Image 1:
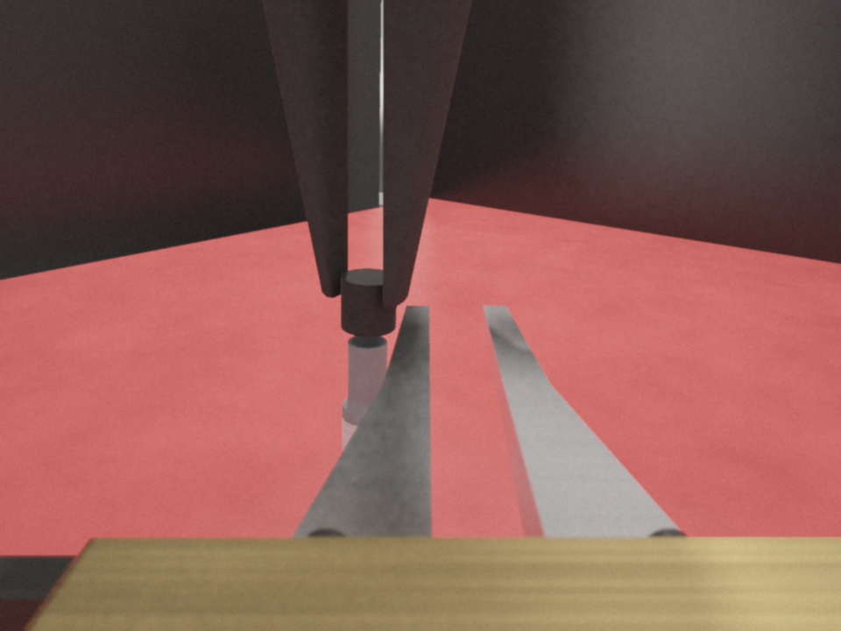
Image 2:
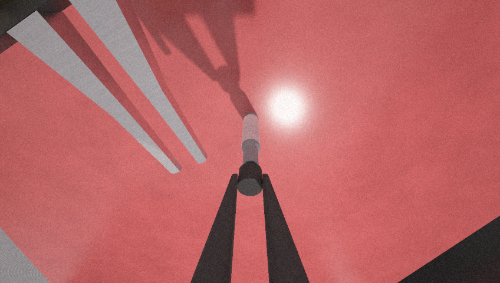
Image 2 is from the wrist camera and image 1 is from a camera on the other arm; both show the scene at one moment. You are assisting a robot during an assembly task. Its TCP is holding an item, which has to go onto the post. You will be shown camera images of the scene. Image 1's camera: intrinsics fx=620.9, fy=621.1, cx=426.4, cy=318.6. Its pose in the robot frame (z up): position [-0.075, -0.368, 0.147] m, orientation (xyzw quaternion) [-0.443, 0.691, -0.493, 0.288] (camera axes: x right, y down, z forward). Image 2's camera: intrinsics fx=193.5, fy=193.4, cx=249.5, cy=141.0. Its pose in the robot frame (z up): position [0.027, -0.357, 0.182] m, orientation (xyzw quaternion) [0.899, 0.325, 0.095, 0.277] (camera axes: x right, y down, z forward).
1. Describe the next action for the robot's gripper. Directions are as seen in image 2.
It's lined up and straight, so guide it straight on.
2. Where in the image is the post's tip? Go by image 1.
(367, 341)
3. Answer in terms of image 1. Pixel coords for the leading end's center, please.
(368, 326)
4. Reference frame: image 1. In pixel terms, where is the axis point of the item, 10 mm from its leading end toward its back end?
(369, 295)
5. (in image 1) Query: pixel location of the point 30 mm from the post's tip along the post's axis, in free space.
(368, 243)
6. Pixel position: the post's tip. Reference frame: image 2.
(250, 166)
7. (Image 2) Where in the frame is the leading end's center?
(250, 171)
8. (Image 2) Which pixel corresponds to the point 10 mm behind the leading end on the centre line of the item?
(250, 181)
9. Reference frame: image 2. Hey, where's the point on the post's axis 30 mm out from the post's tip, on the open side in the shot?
(250, 199)
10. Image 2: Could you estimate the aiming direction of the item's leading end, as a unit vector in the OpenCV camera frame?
[0.03, -0.56, 0.83]
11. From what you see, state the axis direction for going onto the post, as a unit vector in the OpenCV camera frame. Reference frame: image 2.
[0.01, -0.56, 0.83]
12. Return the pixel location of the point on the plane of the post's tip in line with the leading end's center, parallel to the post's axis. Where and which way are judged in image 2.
(250, 166)
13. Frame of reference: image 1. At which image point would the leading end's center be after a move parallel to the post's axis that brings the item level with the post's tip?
(368, 340)
